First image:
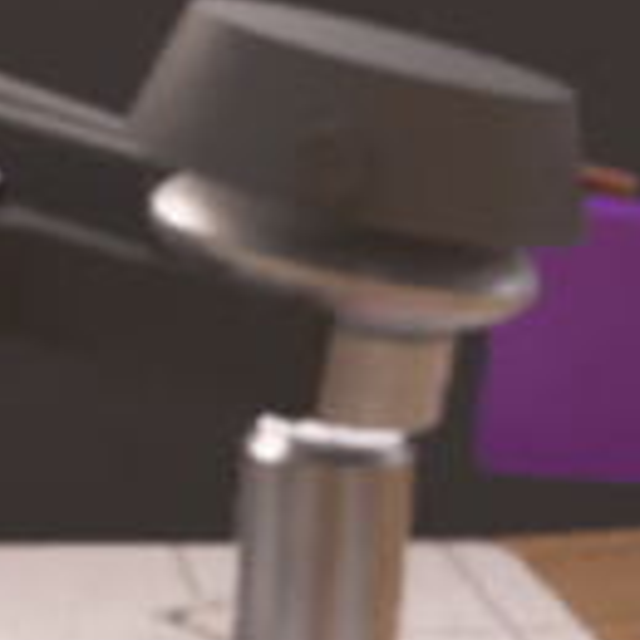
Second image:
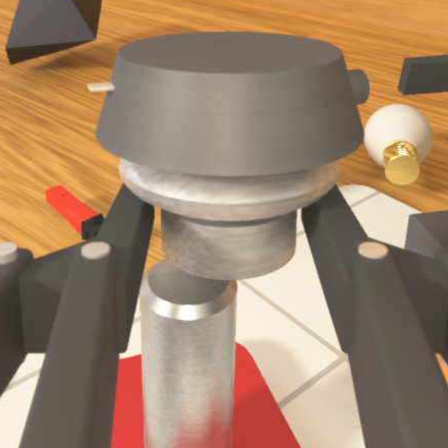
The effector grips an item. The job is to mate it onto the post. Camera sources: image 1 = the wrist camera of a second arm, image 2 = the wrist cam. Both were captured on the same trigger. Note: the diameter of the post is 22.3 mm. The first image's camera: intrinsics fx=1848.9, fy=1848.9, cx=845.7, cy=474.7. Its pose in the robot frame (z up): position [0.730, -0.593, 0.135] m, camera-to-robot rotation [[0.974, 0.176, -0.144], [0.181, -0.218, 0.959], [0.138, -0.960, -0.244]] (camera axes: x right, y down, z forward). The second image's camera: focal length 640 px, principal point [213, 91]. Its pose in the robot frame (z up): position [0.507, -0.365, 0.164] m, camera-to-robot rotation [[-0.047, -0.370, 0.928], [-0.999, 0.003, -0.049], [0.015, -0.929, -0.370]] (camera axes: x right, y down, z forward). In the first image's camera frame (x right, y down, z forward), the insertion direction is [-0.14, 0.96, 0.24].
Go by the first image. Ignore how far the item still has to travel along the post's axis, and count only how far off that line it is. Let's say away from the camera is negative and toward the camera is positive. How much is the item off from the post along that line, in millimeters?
+9.2 mm
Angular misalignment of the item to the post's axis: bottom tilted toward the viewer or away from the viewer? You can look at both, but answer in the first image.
away
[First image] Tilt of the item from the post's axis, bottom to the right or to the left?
left
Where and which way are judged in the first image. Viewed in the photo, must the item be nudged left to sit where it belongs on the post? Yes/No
No
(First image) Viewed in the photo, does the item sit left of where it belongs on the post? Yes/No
Yes
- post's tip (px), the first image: [331, 430]
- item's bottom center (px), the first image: [320, 394]
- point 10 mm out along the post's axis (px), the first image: [336, 358]
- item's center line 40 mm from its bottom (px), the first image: [382, 87]
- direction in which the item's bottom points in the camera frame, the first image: [-0.26, 0.93, 0.25]
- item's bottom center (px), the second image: [228, 245]
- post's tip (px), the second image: [188, 278]
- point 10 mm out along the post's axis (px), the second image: [188, 240]
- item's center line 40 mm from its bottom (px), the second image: [229, 72]
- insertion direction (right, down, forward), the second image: [-0.02, 0.93, 0.37]
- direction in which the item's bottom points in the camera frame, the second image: [0.00, 0.97, 0.25]
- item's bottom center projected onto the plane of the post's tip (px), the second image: [227, 271]
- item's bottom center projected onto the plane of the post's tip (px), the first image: [316, 447]
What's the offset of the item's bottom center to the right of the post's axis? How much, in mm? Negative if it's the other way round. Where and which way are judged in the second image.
8.9
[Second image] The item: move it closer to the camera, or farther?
Closer
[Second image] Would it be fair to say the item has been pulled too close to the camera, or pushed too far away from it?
pushed
